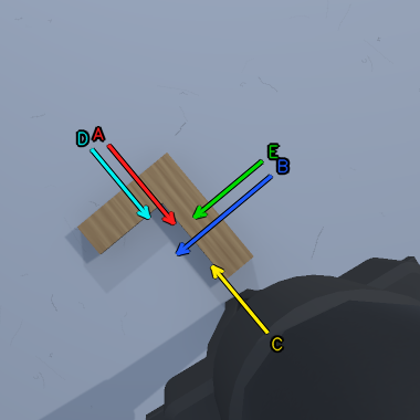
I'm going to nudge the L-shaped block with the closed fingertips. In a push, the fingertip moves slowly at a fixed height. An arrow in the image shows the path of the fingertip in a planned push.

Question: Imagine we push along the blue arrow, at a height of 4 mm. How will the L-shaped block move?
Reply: It slides, and turns clockwise by about 35° (seen from above).
